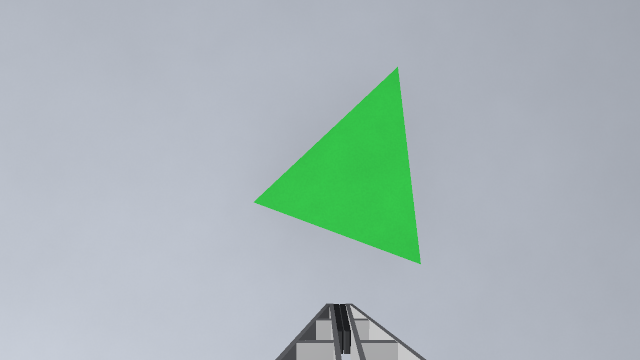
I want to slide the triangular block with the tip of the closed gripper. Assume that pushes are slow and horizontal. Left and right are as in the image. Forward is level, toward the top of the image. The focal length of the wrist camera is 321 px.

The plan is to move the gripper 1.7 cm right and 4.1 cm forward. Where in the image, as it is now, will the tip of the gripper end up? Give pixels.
(377, 216)

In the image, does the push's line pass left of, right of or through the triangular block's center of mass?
Right of it

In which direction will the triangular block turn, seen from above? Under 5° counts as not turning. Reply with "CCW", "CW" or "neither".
CCW

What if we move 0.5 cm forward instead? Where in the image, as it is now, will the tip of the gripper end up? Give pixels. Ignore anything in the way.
(339, 302)

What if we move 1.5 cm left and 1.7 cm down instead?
(305, 301)

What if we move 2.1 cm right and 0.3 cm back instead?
(387, 321)

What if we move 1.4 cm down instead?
(337, 302)

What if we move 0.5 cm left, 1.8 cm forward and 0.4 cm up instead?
(327, 272)
